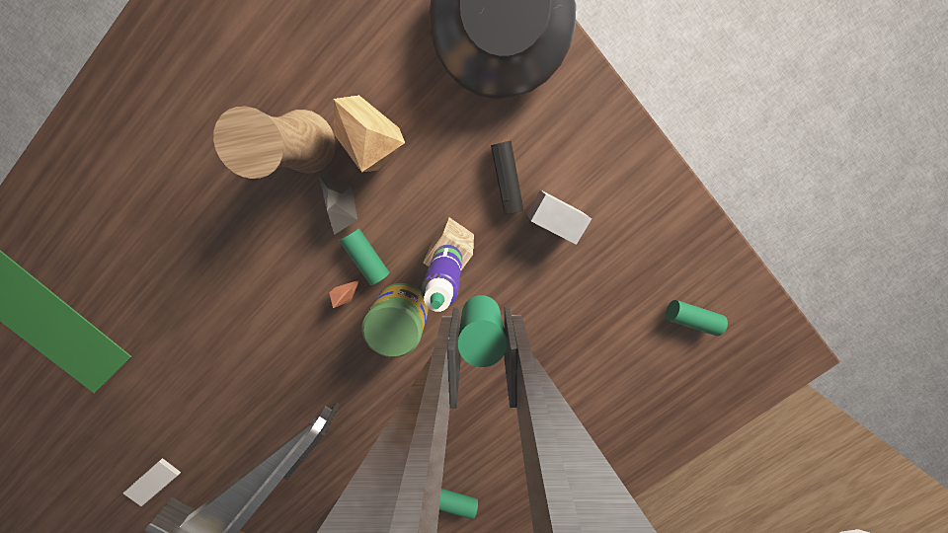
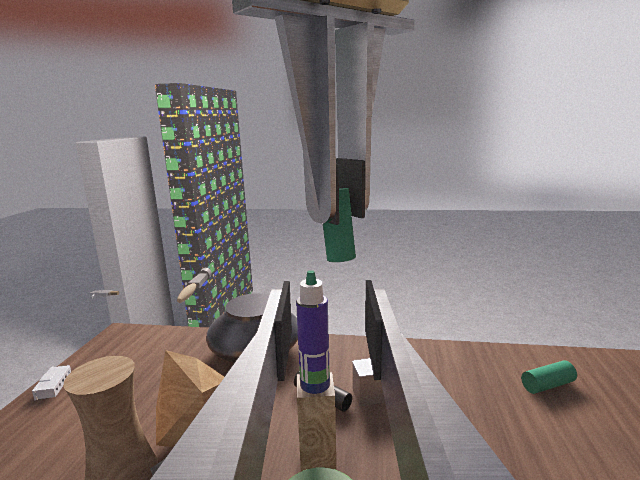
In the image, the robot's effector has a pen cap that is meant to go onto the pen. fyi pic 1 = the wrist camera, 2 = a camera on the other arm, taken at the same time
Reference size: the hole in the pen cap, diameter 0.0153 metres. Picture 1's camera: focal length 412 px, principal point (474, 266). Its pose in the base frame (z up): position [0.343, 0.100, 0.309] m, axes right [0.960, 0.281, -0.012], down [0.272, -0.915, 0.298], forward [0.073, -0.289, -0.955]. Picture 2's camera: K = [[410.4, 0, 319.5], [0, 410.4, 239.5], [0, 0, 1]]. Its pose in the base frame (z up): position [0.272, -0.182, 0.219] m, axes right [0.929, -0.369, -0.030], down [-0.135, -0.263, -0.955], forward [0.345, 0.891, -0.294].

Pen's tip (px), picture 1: (435, 305)
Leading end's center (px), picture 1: (480, 314)
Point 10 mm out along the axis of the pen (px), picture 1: (433, 313)
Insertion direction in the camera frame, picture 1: [0.01, -0.30, 0.95]
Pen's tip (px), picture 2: (310, 271)
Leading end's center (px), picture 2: (341, 258)
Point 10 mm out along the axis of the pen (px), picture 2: (310, 255)
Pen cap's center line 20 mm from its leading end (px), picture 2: (337, 225)
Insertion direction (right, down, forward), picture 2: [0.03, 0.96, 0.29]
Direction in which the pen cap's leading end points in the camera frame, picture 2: [0.12, 0.98, 0.17]
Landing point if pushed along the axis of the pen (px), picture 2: (341, 264)
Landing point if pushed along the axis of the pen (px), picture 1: (480, 310)
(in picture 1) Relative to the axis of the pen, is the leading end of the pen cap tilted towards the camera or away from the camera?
Away
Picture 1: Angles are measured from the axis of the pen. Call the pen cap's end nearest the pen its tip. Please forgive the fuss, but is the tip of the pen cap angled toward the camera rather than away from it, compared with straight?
No
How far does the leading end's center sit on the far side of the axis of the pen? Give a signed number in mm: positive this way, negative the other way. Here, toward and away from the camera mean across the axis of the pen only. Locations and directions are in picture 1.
+0.3
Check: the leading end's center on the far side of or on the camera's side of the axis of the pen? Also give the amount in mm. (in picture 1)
Far side, 0.3 mm
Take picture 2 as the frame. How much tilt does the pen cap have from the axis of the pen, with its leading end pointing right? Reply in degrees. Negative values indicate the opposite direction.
+5.2
